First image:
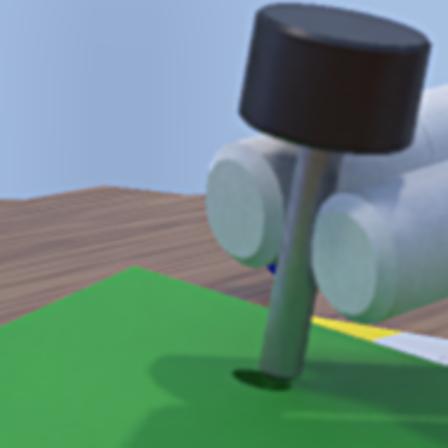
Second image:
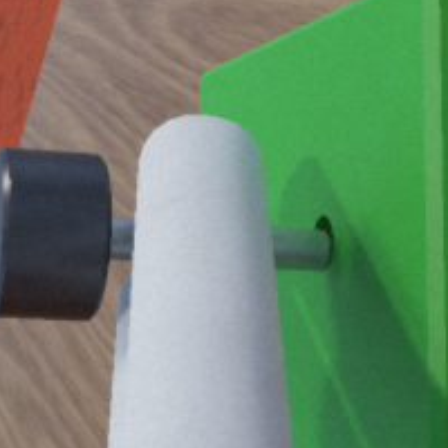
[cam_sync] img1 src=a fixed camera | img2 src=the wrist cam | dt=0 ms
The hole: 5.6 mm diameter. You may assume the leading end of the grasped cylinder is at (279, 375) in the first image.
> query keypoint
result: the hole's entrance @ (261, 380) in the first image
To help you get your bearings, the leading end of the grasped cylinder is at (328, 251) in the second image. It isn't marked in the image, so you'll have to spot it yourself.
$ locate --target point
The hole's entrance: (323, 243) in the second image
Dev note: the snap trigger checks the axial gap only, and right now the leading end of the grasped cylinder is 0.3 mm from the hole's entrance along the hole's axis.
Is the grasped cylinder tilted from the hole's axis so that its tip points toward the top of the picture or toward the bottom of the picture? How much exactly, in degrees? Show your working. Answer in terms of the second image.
Tip at (328, 251)
30 mm back along its center line: (24, 233)
If it were straight, that would be at (28, 248)
The difference has a component of 14.6 px toward the top of the picture
At about 10.69 px/mm, that's 14.6 / 10.69 = 1.4 mm
Its tail end leans asin(1.4 / 30) = 3° that way, so its tip points toward the bottom of the picture
=> Down, 3°
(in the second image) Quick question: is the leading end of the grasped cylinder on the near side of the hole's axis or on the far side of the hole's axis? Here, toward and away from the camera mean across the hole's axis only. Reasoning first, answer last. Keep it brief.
The second image: tip at (328, 251), hole at (323, 243)
The first image: tip at (279, 375), hole at (261, 380)
Let g be the gap along the axis, d the offset away from the second image's camera, and s the offset downward in the second image
s ≈ 0.8 mm
In the second image it looks -0.6 mm out along the axis: 0.93 g + 0.37 d = -0.6
In the first image it looks 0.8 mm out along the axis: 0.96 g - 0.27 d - 0.09 s = 0.8
Solving: g = 0.3 mm, d = -2.3 mm
=> Near side
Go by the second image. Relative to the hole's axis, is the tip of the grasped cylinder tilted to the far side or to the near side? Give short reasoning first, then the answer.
Tip at (328, 251)
30 mm back along its center line: (24, 233)
If it were straight, that would be at (28, 248)
The difference has a component of 4.6 px to the far side
At about 2.3 px/mm, that's 4.6 / 2.3 = 2.0 mm
Its tail end leans asin(2.0 / 30) = 4° that way, so its tip points to the near side
=> Near side
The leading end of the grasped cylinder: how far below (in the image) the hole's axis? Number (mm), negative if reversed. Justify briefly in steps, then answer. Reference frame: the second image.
Tip at (328, 251), hole at (323, 243)
Gap along the axis ≈ 0.3 mm
Pushed straight in, it lands at (331, 251)
Its miss has a component of 8.3 px toward the bottom of the picture
Scale that way ≈ 10.17 px/mm
Offset = 8.3 / 10.17 = 0.8 mm
=> 0.8
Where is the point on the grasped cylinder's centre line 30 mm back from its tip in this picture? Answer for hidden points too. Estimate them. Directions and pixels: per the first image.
(338, 57)
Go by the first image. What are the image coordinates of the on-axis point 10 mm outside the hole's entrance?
(288, 274)
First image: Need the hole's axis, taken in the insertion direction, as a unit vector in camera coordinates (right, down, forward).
[-0.25, 0.96, 0.11]
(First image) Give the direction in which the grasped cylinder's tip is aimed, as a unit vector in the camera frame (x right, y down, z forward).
[-0.19, 0.97, 0.16]
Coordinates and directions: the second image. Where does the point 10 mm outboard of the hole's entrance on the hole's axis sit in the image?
(227, 241)
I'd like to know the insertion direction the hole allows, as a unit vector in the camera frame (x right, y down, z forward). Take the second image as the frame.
[0.96, 0.02, 0.29]
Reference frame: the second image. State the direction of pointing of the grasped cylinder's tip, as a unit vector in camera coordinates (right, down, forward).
[0.97, 0.06, 0.23]
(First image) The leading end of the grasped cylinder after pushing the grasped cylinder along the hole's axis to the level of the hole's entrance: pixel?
(278, 378)
